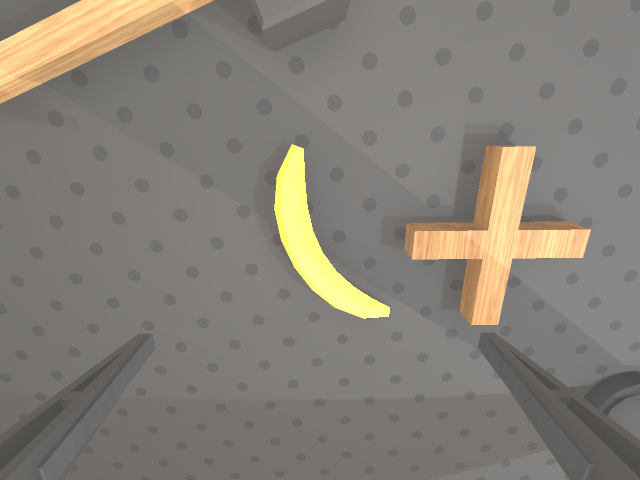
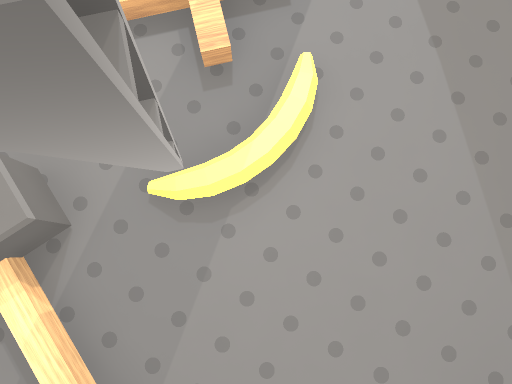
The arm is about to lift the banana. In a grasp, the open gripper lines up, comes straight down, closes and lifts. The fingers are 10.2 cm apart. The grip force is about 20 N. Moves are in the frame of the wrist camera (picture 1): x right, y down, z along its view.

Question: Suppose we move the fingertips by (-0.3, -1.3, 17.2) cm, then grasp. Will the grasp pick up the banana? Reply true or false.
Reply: false

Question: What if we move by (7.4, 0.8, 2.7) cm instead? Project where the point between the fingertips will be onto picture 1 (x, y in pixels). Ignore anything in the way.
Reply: (500, 337)

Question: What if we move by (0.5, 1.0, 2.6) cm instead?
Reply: (330, 343)

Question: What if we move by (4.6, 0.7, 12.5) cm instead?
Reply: (381, 293)
